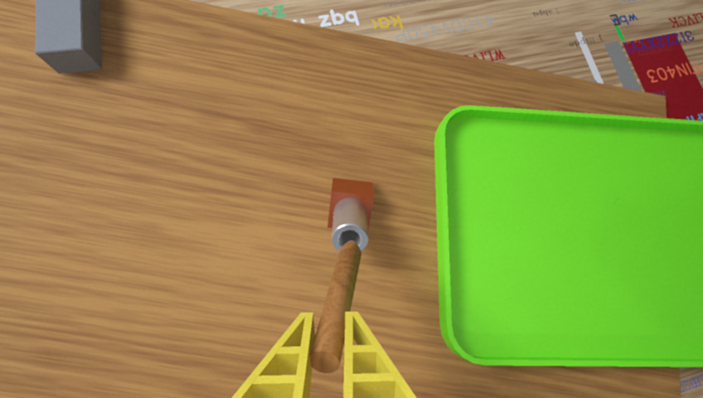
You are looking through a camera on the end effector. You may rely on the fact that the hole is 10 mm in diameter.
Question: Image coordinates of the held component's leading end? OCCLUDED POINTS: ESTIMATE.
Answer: [352, 245]
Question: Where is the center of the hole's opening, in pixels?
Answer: [349, 240]
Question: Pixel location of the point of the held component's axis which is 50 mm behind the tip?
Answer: [331, 333]
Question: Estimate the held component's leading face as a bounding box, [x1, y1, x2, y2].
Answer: [346, 240, 357, 249]
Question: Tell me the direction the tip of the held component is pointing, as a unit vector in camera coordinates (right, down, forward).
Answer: [0.13, -0.47, 0.87]
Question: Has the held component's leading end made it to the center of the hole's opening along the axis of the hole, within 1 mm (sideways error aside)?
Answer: no
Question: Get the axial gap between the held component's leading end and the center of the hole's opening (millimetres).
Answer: 9.5 mm
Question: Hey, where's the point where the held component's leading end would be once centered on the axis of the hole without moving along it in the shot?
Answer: [349, 252]
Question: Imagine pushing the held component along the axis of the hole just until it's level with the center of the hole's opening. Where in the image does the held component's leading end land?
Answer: [352, 233]
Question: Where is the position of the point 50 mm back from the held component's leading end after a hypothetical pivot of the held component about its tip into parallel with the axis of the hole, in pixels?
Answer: [352, 332]
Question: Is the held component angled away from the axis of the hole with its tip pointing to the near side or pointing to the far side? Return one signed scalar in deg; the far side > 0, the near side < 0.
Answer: -1
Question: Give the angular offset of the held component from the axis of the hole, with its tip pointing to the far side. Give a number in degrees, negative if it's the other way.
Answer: -1
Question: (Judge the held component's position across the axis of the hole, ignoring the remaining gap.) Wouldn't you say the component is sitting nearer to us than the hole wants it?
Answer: Yes
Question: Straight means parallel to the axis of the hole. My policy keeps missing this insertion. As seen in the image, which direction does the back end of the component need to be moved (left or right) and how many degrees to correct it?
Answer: Right, 8 degrees
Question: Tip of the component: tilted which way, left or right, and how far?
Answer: 8° to the right
